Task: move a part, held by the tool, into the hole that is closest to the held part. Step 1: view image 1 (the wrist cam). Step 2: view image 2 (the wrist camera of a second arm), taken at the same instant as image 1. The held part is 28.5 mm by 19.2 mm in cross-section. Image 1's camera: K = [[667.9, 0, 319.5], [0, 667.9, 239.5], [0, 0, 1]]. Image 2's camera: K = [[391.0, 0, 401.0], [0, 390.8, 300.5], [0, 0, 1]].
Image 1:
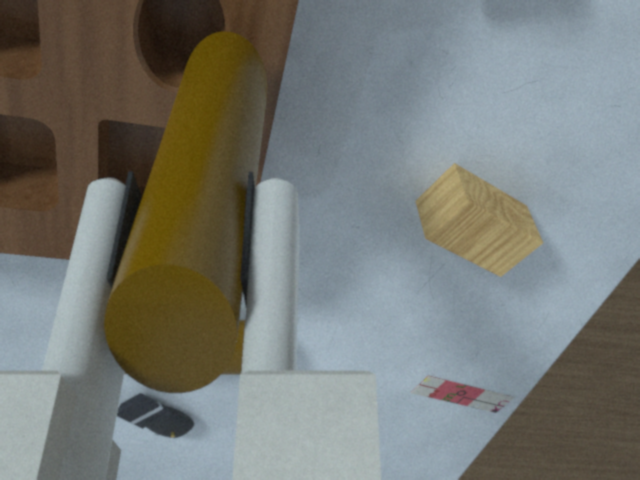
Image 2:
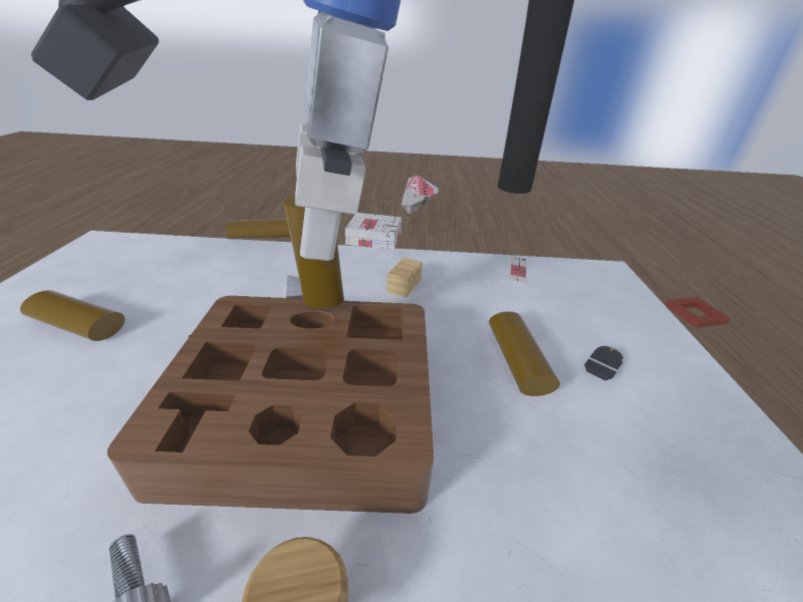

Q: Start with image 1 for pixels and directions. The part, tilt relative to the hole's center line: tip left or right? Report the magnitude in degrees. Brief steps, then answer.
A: Tip at [225, 90]
50 mm back along its center line: [194, 229]
If it were straight, that would be at [217, 242]
The difference has a component of 24.2 px left
At about 5.78 px/mm, that's 24.2 / 5.78 = 4.2 mm
Its rear end leans asin(4.2 / 50) = 5° that way, so its tip points right
So: 5° right
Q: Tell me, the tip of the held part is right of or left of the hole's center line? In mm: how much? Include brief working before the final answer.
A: Tip at [225, 90], hole at [181, 35]
Gap along the axis ≈ 9.1 mm
Pushed straight in, it lands at [226, 69]
Its miss has a component of 48.1 px right
Scale that way ≈ 4.35 px/mm
Offset = 48.1 / 4.35 = 11.1 mm
So: 11.1 mm right
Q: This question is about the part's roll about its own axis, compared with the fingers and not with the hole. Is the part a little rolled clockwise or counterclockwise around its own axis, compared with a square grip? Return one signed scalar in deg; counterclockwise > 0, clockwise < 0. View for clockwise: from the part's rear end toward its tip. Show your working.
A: Across its tip, its midline runs from [183, 84] to [266, 96]
Square in the fingers, that would run from [184, 90] to [266, 90]
So it's rolled about 10° clockwise
So: -10
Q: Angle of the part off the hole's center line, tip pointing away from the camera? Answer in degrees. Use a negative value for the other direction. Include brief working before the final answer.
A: If it were straight, the part would be seen about 32° from end-on
It's seen about 29° from end-on
Its rear end leans 32 - 29 = 3° toward the camera, so its tip points away from the camera
So: 3
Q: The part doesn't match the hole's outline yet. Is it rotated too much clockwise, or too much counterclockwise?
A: It's rotated too much counterclockwise.
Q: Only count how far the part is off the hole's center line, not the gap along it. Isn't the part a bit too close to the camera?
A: No
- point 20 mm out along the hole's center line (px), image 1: [174, 81]
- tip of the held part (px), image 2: [324, 299]
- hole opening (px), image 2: [312, 319]
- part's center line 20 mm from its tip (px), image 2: [320, 276]
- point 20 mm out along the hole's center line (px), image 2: [309, 294]
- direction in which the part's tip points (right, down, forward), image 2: [0.00, 0.78, 0.62]
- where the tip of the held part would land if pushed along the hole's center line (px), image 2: [324, 310]
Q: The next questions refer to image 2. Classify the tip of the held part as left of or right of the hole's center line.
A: right
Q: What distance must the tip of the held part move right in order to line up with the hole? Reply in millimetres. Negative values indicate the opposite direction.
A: -9.4
